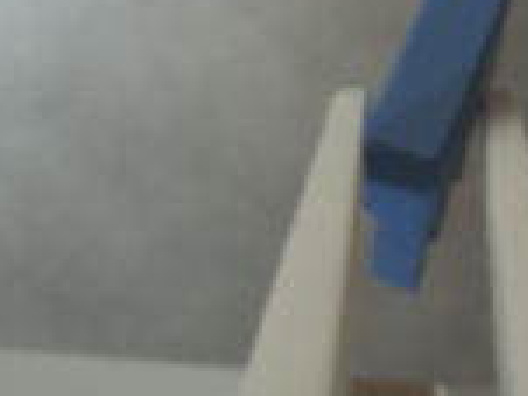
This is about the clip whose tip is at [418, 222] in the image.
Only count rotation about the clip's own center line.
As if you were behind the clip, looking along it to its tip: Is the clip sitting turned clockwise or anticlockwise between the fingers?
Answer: clockwise
